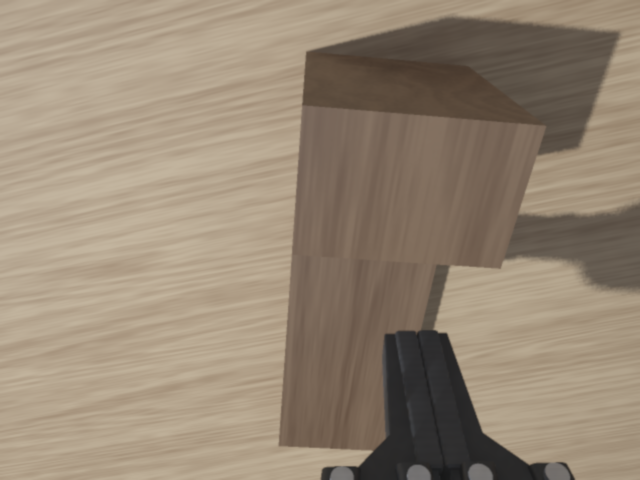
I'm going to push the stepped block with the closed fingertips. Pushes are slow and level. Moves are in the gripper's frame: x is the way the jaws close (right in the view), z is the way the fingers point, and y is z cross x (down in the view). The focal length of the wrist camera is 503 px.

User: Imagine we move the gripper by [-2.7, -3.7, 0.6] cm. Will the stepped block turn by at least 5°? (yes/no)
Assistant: no

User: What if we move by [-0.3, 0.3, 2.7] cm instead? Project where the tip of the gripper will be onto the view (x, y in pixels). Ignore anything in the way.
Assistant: [390, 284]

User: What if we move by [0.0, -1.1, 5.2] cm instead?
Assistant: [392, 198]
